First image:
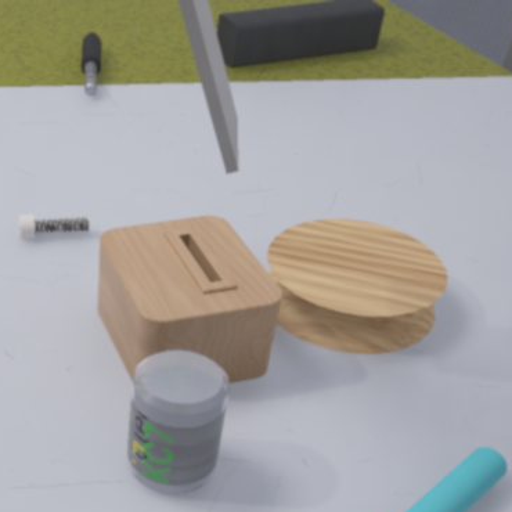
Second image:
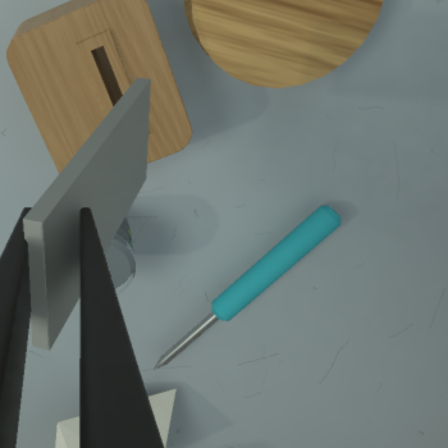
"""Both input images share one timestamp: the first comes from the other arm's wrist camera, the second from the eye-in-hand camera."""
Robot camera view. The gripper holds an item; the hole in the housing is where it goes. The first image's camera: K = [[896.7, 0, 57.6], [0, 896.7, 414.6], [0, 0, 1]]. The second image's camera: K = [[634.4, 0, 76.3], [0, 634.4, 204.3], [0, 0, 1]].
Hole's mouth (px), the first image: (199, 257)
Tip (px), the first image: (232, 145)
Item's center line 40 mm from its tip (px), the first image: (198, 19)
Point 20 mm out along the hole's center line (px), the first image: (206, 202)
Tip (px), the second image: (142, 130)
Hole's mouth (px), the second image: (113, 90)
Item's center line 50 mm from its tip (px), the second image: (75, 230)
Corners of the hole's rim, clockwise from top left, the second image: (90, 50), (103, 45), (136, 128), (124, 133)
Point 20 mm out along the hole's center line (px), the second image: (117, 108)
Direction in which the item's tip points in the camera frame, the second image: [0.35, -0.50, 0.79]
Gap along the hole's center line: 39 mm
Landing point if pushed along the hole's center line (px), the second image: (131, 91)
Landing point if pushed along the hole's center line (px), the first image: (216, 258)
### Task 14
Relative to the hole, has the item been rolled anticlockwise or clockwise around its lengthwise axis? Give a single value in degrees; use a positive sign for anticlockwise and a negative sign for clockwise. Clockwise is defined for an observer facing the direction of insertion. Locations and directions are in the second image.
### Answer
-23
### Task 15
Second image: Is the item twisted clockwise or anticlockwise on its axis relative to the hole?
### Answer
Clockwise
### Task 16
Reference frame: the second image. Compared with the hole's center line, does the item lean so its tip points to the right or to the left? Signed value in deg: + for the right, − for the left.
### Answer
21
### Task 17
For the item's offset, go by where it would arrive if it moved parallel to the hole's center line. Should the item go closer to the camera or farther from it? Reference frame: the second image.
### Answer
Closer
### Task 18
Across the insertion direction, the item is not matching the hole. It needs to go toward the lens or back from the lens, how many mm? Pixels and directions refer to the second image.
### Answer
Toward the lens, 1 mm.
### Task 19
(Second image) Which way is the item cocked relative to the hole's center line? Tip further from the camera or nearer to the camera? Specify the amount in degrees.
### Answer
Nearer, 1°
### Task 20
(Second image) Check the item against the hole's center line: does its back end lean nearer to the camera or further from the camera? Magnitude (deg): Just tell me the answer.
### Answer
Further, 1°
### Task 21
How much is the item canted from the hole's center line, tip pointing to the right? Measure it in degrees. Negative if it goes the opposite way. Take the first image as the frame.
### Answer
20
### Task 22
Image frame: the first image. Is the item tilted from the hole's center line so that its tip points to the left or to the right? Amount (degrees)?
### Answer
Right, 20°
